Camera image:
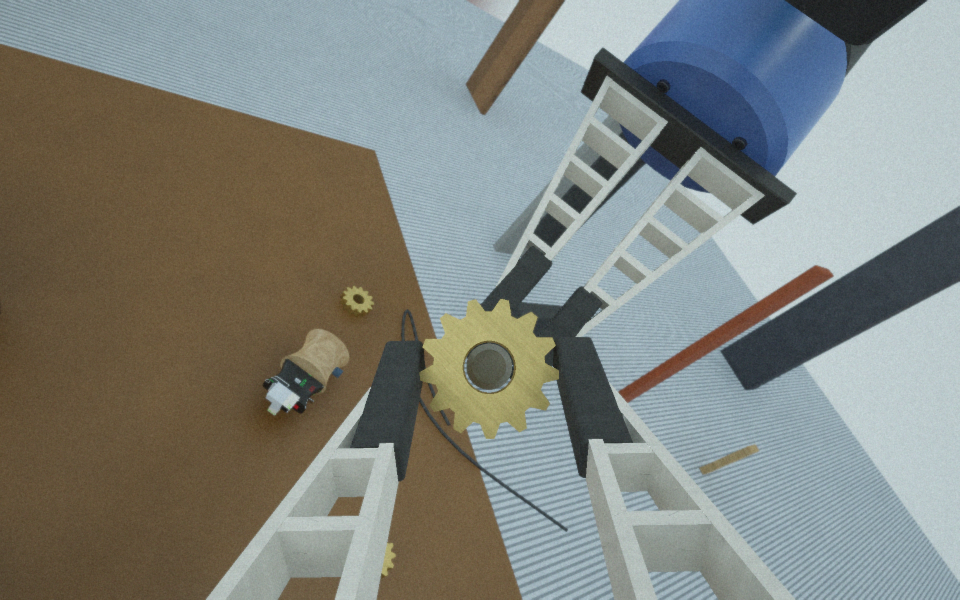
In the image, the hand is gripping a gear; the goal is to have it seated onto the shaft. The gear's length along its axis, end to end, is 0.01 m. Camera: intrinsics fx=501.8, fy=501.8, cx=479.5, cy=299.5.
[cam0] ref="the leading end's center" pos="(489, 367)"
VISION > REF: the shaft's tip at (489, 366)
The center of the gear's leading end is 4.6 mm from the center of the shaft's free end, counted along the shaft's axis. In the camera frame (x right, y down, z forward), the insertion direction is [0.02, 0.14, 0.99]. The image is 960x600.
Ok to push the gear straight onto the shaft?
Yes. It's lined up and straight, so slide it straight on.
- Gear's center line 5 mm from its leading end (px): (489, 367)
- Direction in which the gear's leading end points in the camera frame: [0.02, 0.13, 0.99]
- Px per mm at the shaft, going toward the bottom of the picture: 3.6
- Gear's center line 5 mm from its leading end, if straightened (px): (489, 367)
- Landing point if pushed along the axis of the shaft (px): (489, 367)
